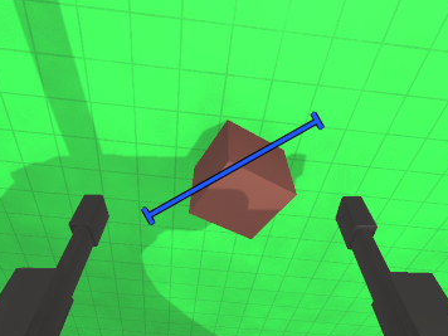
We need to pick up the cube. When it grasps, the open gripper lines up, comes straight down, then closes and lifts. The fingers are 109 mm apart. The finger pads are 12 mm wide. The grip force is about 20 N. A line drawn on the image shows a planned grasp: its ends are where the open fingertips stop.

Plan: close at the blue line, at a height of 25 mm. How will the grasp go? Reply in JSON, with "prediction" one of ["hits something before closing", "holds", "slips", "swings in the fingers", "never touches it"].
{"prediction": "holds"}
